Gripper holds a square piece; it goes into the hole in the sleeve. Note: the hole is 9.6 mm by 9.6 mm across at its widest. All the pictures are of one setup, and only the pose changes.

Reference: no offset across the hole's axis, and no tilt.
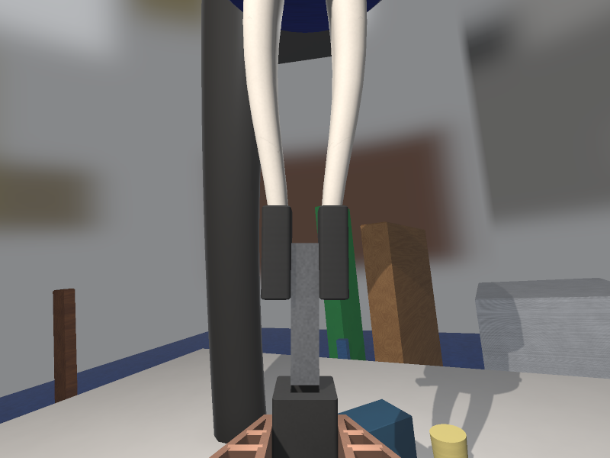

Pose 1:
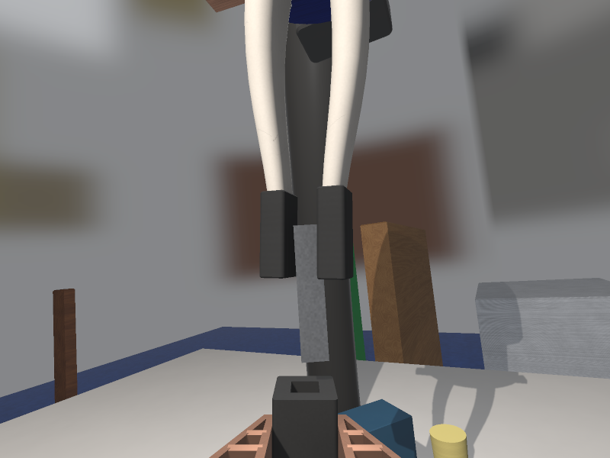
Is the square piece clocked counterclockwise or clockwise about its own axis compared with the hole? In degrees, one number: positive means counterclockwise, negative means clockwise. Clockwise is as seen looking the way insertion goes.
+1
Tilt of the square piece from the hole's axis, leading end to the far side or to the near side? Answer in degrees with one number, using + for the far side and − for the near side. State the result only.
0
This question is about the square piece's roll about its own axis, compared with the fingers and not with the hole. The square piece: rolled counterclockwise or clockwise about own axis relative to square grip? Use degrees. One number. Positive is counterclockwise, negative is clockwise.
+22
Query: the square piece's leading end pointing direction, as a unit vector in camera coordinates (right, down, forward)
[0.06, 0.99, -0.08]

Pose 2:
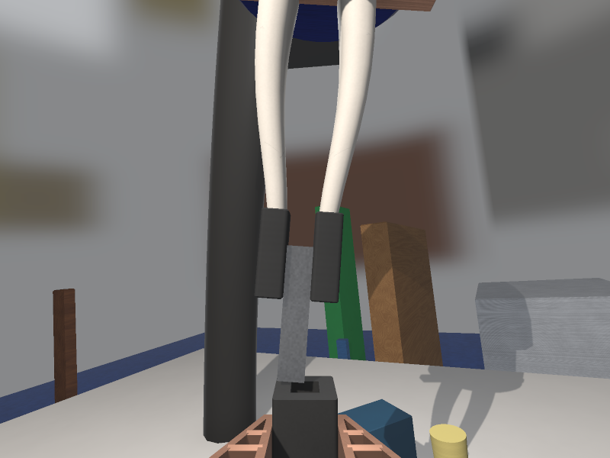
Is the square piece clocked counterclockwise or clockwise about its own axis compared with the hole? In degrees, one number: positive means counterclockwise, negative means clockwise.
0
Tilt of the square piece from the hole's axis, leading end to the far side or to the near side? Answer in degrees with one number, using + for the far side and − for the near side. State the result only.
0
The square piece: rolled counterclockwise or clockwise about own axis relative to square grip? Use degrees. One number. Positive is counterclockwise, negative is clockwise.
0
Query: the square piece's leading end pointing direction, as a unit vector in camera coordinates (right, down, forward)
[-0.07, 0.99, -0.09]

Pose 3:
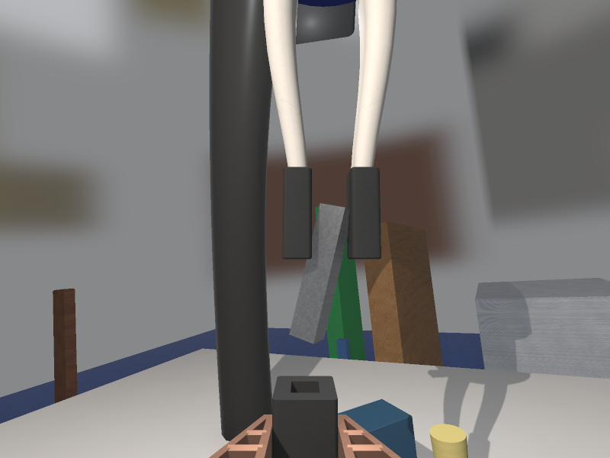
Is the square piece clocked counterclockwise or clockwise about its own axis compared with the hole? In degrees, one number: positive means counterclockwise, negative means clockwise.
-25
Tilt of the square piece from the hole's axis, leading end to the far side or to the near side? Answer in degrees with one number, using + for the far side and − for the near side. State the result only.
+2
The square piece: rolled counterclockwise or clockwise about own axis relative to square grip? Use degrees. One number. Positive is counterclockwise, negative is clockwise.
-25
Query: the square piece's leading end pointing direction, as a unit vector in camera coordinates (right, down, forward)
[-0.23, 0.97, -0.04]

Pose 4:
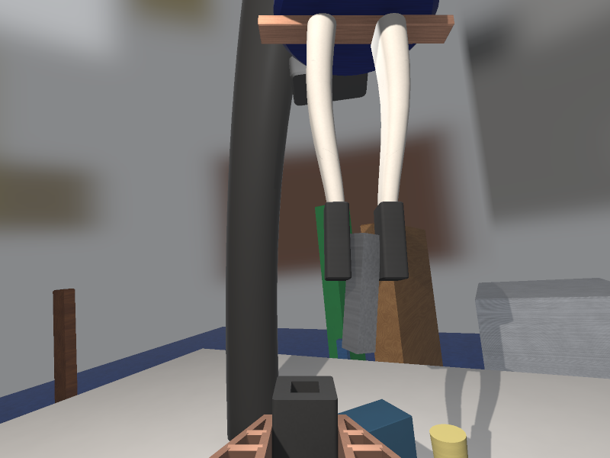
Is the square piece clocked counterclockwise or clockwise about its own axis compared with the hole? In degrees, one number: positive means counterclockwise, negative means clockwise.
+31
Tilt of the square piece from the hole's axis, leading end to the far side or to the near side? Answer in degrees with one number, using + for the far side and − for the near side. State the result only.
-1
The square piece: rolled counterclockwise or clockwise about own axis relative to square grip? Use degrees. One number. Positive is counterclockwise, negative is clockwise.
+31
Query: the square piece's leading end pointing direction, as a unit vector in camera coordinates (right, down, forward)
[-0.08, 0.99, -0.11]

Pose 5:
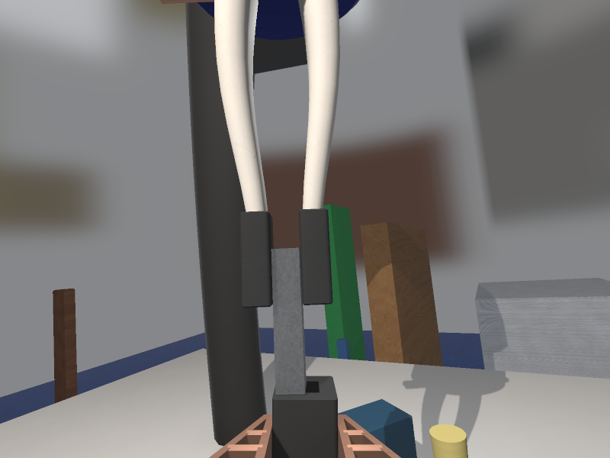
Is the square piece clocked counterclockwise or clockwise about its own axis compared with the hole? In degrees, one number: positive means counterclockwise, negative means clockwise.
-3
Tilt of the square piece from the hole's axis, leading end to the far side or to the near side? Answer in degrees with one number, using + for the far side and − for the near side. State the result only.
-1
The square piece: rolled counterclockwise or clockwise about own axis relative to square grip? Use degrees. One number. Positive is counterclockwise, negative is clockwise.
-3
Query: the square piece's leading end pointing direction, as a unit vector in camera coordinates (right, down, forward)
[0.04, 0.99, -0.11]

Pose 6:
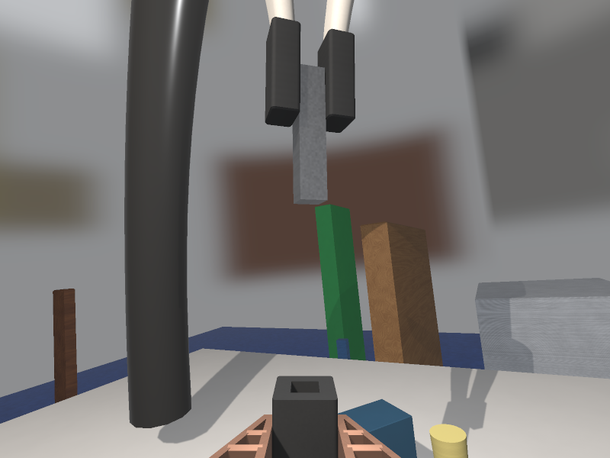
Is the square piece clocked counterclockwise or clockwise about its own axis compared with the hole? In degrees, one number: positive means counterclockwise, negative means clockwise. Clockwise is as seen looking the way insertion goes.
+16
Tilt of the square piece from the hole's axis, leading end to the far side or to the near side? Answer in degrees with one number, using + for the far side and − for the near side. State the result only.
0
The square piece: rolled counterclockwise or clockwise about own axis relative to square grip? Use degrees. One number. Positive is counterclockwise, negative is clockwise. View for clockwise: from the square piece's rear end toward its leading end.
0
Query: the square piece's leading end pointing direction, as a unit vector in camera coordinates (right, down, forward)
[0.02, 1.00, -0.08]

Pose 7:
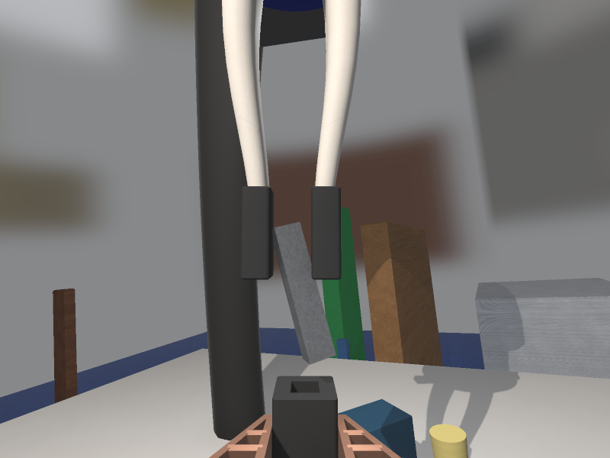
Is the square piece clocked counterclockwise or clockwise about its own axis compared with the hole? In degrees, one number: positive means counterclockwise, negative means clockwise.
+16
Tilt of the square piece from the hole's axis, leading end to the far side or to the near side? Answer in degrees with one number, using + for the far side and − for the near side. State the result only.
-2
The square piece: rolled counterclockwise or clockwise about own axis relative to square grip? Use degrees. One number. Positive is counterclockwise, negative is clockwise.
+16
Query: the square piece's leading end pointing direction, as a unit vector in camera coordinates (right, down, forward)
[0.26, 0.96, -0.12]
